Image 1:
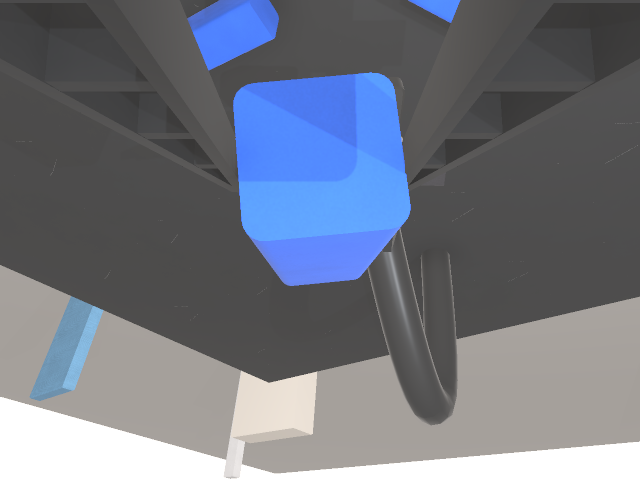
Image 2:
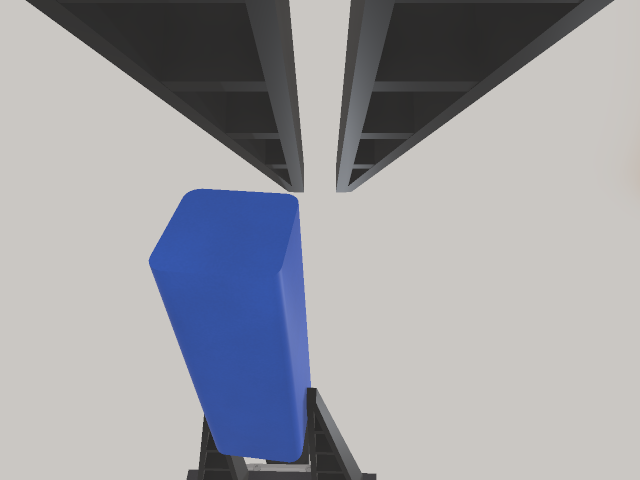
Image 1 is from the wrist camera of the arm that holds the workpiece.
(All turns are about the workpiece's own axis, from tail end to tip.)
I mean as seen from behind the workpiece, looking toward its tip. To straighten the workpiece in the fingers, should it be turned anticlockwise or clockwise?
clockwise
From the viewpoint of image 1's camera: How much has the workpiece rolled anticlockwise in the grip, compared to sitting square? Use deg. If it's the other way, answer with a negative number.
6
